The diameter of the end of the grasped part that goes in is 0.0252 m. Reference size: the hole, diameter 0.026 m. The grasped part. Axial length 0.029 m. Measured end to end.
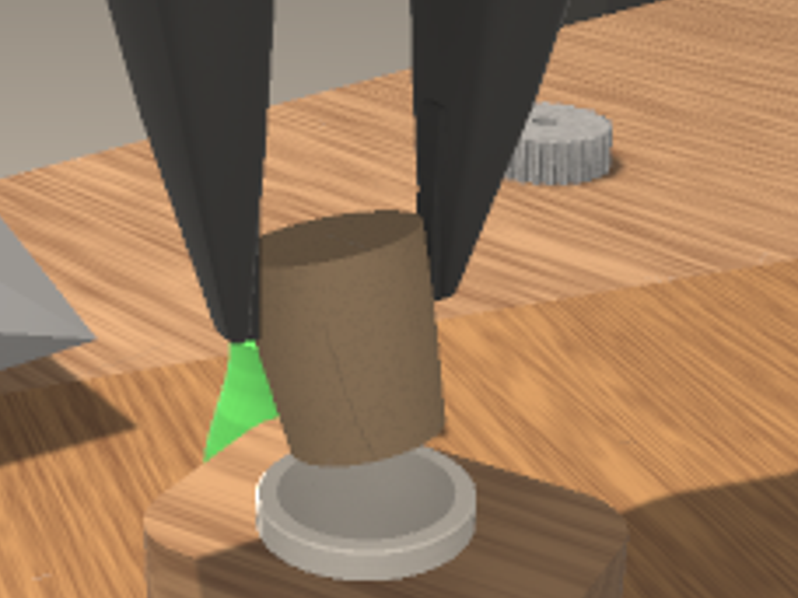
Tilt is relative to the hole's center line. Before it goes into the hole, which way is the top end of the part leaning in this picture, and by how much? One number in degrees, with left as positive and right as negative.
12°
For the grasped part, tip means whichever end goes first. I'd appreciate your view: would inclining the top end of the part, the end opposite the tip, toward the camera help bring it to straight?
Yes
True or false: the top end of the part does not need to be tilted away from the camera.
True
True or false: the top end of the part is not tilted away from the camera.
False
